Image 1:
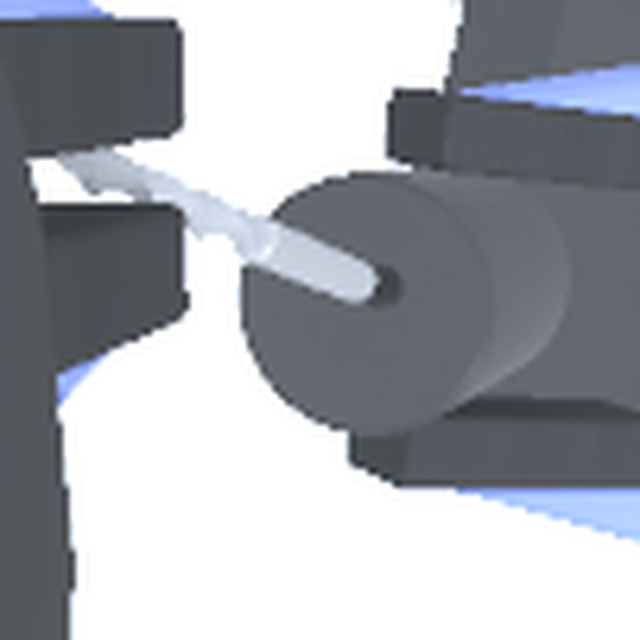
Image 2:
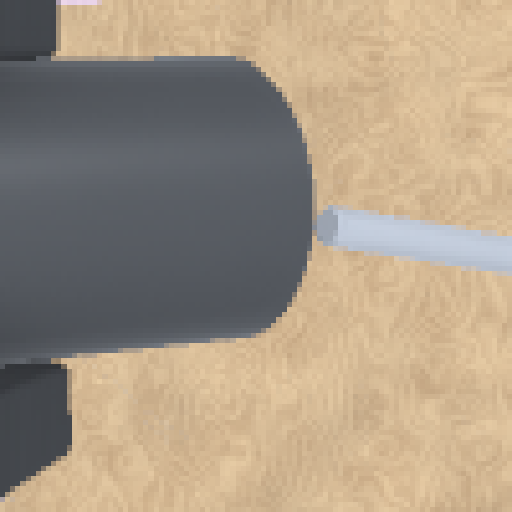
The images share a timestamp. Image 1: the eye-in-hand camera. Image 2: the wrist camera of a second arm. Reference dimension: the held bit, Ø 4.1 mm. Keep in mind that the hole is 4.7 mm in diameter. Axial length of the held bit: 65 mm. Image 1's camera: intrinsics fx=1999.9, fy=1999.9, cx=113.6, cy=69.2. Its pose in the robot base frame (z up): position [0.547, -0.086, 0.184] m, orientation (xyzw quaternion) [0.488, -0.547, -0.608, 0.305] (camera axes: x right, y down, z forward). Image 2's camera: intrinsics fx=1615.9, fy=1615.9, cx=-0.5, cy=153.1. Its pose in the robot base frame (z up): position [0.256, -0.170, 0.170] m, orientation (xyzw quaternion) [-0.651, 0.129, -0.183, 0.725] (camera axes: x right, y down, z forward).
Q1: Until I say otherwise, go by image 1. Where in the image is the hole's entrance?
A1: [380, 287]

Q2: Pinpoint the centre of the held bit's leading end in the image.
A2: [357, 282]

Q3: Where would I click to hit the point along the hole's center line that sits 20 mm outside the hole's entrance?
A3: [328, 303]

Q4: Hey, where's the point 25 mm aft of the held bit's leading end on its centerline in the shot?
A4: [269, 244]

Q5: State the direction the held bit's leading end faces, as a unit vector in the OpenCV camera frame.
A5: [0.41, 0.22, 0.88]

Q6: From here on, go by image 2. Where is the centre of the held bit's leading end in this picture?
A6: [327, 225]

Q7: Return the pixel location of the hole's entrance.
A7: [245, 219]

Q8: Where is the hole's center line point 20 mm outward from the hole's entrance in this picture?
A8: [409, 207]

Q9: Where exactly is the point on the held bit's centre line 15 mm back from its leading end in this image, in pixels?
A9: [435, 243]

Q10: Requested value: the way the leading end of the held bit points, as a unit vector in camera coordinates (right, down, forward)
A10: [-0.85, -0.15, -0.51]

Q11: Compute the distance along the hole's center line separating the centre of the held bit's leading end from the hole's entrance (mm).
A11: 9.7

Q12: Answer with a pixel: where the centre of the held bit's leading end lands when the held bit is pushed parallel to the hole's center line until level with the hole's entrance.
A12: [245, 231]

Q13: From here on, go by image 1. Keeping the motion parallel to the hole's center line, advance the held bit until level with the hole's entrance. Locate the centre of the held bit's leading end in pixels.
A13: [381, 275]

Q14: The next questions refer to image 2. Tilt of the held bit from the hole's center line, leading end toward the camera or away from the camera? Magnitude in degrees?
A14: 6° toward

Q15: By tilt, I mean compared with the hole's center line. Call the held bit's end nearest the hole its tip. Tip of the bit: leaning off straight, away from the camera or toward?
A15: Toward

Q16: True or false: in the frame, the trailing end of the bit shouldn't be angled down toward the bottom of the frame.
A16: True

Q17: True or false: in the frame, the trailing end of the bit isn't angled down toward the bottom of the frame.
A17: False

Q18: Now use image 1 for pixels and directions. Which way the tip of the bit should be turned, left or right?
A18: It should be turned to the left.

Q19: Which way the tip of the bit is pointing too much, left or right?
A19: It points too much to the right.

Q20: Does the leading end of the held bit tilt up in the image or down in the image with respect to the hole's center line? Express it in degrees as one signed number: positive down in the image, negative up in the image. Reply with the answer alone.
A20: 11

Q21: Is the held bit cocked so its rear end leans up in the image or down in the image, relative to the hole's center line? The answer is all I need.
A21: up
